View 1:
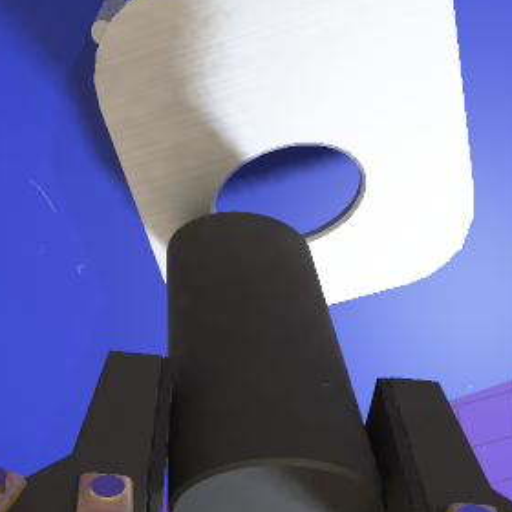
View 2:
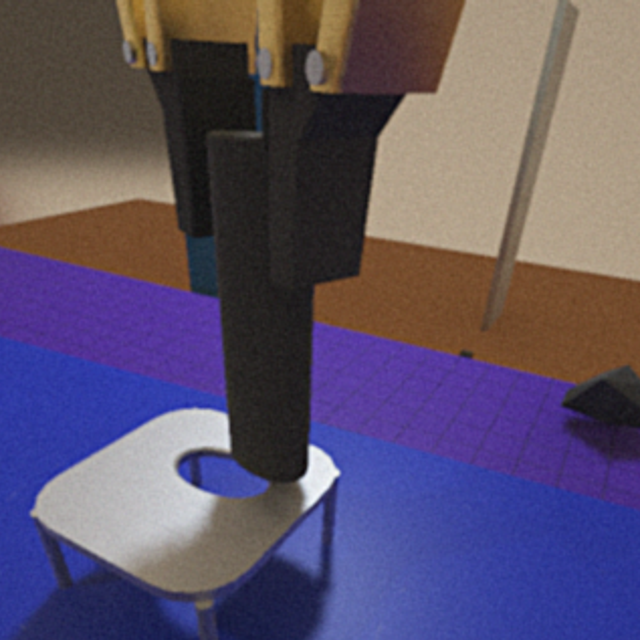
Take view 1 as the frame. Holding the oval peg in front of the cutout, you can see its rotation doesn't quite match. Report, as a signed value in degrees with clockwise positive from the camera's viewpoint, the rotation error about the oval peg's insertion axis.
+23 degrees
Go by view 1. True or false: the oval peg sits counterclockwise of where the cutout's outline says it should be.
False.
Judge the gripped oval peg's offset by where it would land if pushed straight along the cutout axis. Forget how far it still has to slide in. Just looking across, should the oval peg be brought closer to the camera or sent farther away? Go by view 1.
closer
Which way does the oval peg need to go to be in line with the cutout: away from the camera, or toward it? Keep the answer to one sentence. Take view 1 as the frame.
It needs to go toward the camera.
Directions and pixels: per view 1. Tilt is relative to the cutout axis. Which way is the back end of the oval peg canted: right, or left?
It's canted right.
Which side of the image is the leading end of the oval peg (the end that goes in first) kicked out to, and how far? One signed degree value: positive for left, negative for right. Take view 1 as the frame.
2°
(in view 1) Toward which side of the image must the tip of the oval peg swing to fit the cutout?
Right
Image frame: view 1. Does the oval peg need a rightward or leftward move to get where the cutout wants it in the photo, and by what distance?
Rightward, 14 mm
